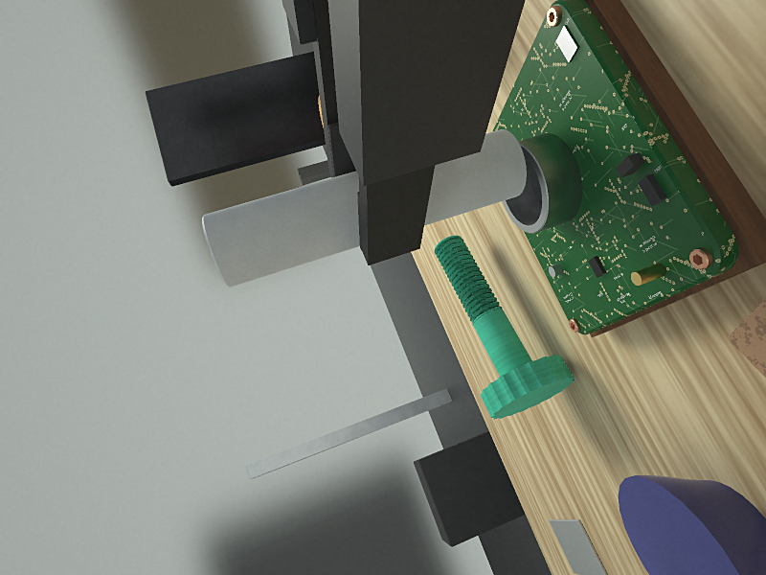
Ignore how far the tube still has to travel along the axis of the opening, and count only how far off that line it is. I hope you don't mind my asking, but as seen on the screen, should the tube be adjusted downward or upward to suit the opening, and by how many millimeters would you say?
Downward, 11 mm
